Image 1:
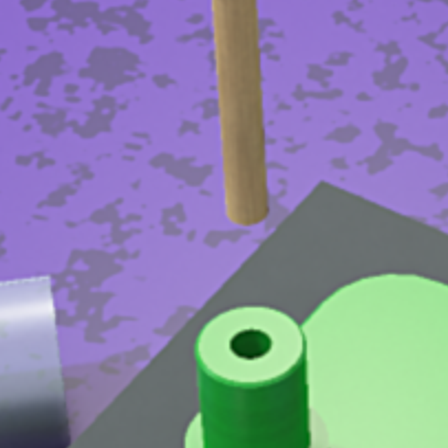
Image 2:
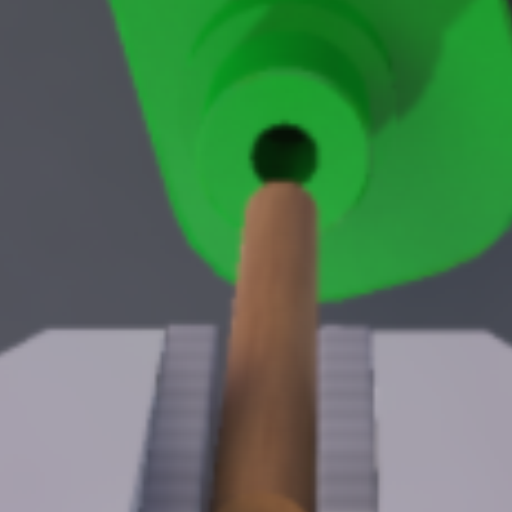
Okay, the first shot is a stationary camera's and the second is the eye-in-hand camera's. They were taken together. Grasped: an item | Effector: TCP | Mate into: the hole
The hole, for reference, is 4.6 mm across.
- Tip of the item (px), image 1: (247, 211)
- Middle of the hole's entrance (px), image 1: (250, 344)
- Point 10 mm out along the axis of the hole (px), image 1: (246, 278)
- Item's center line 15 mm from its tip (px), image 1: (240, 103)
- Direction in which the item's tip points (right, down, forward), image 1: [0.01, 0.75, 0.66]
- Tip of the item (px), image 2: (282, 217)
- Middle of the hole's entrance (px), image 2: (284, 157)
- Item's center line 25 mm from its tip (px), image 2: (274, 333)
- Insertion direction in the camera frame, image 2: [-0.03, -0.20, 0.98]
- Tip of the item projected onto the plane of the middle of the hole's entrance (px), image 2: (286, 148)
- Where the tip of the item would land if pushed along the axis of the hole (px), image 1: (255, 342)
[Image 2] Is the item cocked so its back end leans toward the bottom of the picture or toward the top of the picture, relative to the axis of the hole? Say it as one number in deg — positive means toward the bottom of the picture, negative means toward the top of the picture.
0
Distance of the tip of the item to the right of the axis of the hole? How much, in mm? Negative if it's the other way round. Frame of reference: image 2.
0.1
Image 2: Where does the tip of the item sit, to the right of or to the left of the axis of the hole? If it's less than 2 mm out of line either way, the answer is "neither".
neither
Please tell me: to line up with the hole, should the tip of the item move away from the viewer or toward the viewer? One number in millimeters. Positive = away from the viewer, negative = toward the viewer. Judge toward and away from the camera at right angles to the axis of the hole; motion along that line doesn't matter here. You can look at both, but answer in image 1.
-0.3
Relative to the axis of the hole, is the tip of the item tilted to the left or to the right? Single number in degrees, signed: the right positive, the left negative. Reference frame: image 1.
0
